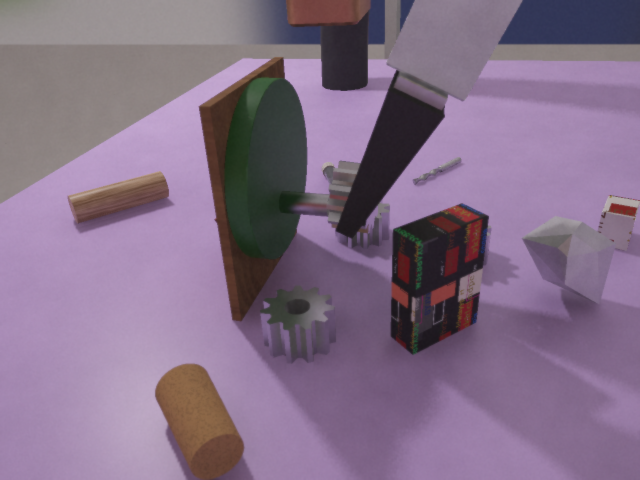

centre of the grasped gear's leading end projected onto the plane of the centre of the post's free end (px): (331, 193)
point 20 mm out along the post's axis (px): (364, 208)
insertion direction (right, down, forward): [-0.96, -0.09, 0.25]
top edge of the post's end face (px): (330, 194)
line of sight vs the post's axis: 76°
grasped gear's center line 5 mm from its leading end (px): (345, 195)
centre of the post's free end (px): (329, 205)
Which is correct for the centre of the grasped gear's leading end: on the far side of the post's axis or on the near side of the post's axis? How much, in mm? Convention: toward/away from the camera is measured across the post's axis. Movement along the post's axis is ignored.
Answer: Unclear from this view: probably between 6.0 mm to the near side and 5.0 mm to the far side. I'd look again from closer, or from another side.
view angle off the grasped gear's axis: 75°
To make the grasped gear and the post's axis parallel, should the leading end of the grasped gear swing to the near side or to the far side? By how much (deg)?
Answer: near side, 2°
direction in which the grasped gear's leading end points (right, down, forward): [-0.95, -0.16, 0.28]
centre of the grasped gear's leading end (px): (337, 194)
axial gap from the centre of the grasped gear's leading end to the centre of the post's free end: 3.4 mm
